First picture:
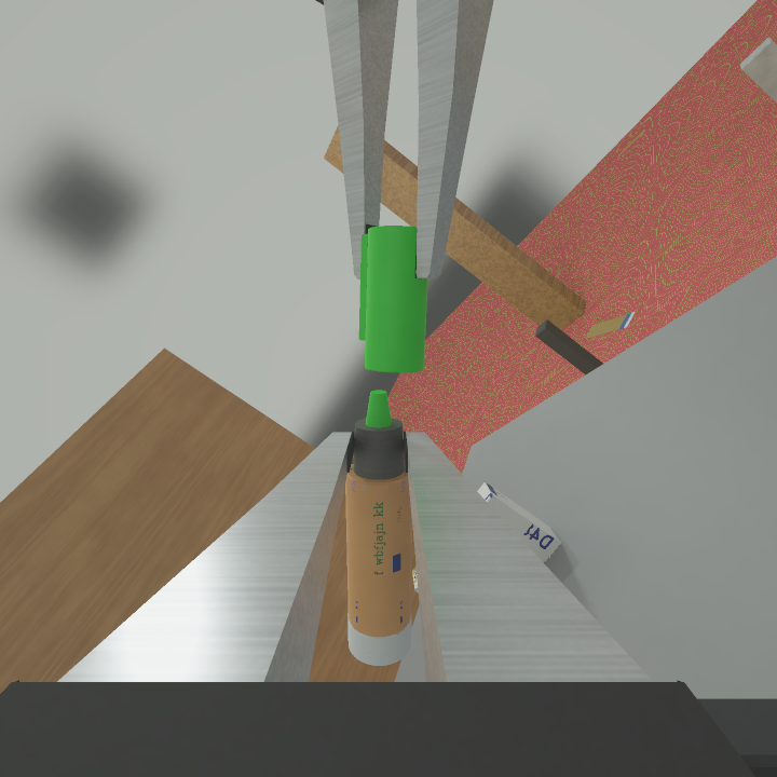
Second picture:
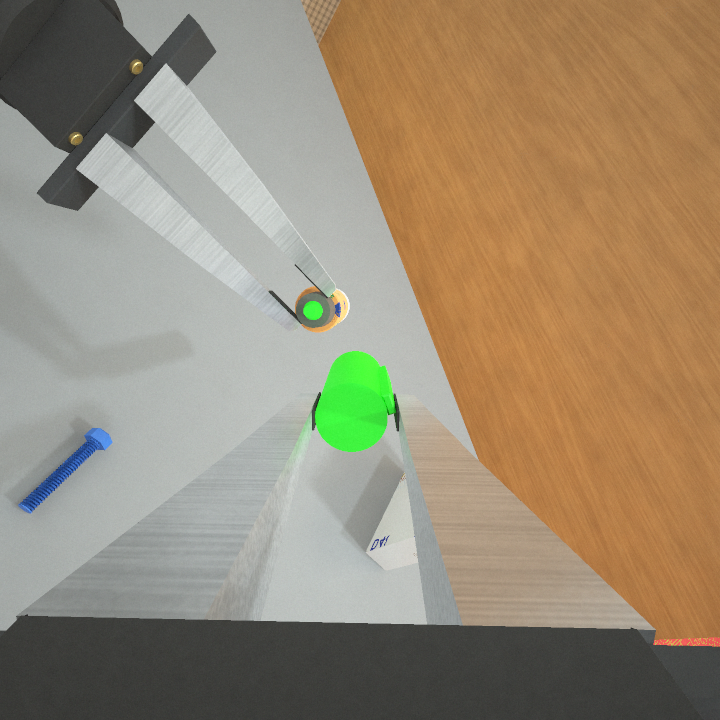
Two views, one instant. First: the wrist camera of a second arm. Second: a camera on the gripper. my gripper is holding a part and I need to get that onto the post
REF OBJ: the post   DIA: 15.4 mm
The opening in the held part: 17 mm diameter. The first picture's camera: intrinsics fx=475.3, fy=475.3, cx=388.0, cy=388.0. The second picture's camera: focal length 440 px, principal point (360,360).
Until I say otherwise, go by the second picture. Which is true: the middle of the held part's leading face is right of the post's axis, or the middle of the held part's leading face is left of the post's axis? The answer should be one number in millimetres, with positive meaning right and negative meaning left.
17.7
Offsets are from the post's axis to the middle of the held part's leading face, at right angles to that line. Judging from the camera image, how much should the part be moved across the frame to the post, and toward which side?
17.7 mm toward the left
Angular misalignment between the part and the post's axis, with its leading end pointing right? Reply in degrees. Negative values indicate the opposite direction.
-1
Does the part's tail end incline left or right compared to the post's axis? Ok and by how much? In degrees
1 deg right
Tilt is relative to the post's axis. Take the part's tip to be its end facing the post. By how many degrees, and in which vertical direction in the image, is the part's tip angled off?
4° up
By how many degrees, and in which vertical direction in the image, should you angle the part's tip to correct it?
4° down
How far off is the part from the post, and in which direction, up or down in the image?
25.1 mm down
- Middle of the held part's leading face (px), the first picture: (394,368)
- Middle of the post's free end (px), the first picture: (378,392)
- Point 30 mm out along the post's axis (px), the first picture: (378,285)
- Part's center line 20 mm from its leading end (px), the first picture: (396,310)
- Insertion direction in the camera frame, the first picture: [0.00, 0.97, 0.23]
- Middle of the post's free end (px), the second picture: (309,311)
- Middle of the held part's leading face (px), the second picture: (355,377)
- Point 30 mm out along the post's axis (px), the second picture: (295,315)
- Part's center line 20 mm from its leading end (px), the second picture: (354,391)
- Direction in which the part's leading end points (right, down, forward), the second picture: [0.02, -0.21, 0.98]
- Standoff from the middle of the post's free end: 0.9 mm
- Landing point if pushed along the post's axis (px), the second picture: (355,376)
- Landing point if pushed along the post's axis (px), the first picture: (394,371)
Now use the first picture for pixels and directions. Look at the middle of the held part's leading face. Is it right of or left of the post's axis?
Right
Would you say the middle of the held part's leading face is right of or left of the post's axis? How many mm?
4.9 mm right
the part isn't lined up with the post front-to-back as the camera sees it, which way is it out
back, away from the camera
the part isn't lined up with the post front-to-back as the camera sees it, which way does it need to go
forward, toward the camera
